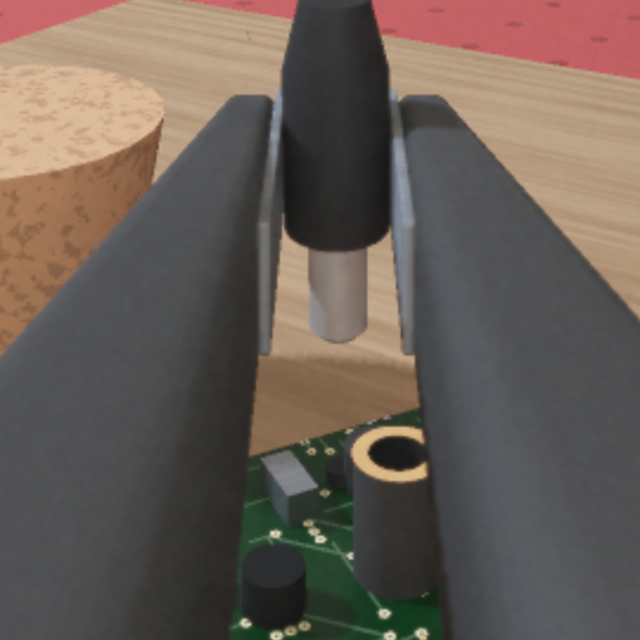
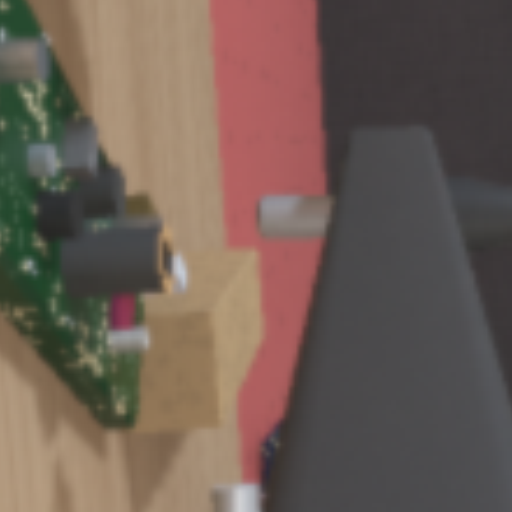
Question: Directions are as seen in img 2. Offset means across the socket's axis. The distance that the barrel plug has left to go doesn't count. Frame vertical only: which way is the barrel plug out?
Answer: Toward the top

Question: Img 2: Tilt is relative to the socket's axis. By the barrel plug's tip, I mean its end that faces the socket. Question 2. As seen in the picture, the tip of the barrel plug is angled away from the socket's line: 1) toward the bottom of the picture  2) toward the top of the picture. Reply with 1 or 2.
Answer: 2

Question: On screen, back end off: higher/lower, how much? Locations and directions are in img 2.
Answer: Lower, 2°

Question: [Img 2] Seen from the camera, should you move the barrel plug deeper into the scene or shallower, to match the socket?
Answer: Deeper

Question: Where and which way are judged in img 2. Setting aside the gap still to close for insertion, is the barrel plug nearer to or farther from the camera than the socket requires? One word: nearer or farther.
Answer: nearer

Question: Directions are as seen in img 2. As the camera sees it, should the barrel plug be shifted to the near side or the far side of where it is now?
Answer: the far side

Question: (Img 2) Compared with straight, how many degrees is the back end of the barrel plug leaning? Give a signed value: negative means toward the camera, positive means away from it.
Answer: -4°

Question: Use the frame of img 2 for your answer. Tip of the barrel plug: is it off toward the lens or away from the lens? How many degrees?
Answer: Away from the lens, 4°
